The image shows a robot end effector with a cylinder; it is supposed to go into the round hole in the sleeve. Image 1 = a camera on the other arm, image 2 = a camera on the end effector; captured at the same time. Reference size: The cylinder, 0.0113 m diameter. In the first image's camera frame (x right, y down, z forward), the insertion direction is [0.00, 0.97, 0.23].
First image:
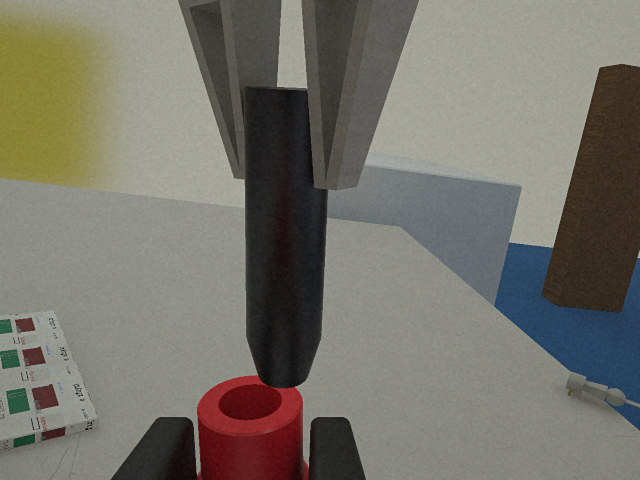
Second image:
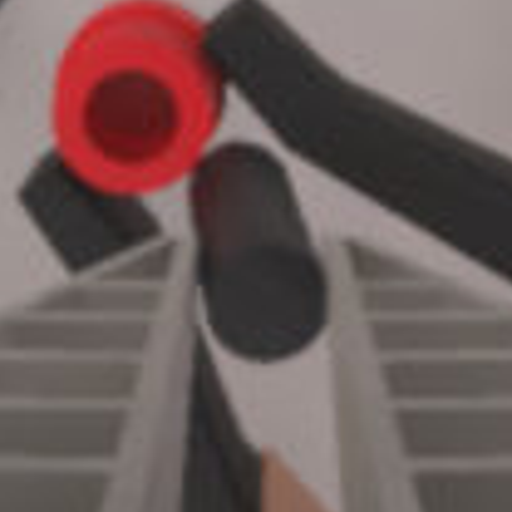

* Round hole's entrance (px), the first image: [250, 401]
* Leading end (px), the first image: [283, 372]
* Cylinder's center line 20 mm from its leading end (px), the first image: [285, 252]
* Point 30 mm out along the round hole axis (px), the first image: [245, 242]
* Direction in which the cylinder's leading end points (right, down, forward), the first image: [-0.04, 0.95, 0.32]
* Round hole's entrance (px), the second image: [130, 117]
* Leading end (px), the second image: [234, 174]
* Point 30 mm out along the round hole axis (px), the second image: [109, 176]
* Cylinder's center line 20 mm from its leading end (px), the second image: [248, 228]
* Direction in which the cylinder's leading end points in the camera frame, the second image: [-0.08, -0.22, 0.97]
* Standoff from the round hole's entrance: 12.0 mm
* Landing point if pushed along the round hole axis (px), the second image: [236, 150]
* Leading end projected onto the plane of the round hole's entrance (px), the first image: [284, 440]

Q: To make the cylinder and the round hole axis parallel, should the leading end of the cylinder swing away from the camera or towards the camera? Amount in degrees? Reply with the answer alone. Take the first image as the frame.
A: 5.2° towards

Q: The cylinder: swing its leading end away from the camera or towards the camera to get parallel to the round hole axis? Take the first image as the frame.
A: Towards

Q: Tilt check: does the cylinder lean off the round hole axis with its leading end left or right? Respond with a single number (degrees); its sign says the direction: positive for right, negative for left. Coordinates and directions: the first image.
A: -1.5

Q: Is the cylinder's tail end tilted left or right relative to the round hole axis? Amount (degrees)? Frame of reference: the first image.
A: 1.5° right

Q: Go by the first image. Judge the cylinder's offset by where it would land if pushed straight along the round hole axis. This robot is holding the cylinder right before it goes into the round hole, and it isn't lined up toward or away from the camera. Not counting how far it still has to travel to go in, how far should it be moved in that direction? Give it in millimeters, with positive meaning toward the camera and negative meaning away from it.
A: -11.9 mm

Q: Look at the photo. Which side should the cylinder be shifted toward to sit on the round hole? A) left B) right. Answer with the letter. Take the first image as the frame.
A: A

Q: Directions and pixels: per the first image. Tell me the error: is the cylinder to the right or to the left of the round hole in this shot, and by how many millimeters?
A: To the right, 5.6 millimeters

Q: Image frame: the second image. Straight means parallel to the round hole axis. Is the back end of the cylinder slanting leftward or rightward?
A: It slants rightward.
